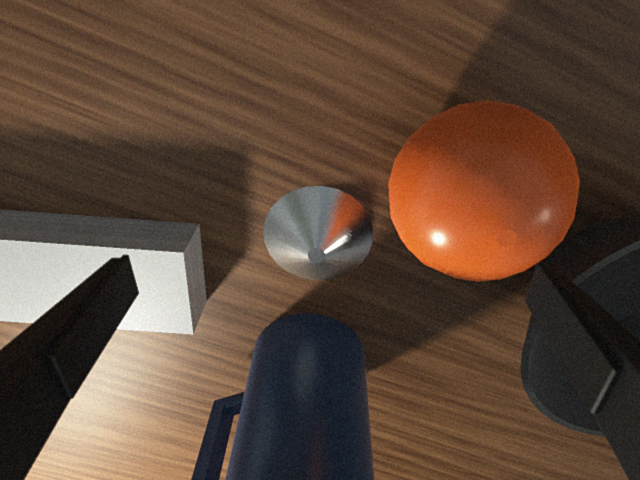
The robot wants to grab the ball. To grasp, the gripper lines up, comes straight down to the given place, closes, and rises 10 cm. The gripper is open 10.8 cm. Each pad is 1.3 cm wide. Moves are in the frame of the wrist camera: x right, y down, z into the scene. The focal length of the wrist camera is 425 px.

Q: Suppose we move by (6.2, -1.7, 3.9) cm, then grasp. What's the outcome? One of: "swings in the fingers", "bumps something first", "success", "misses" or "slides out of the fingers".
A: slides out of the fingers

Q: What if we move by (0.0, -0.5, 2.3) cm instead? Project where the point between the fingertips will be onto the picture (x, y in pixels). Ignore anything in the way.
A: (328, 255)

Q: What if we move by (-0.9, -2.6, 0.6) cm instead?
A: (299, 186)

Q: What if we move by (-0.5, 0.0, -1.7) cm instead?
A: (308, 284)

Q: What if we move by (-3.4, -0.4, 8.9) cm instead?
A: (254, 252)
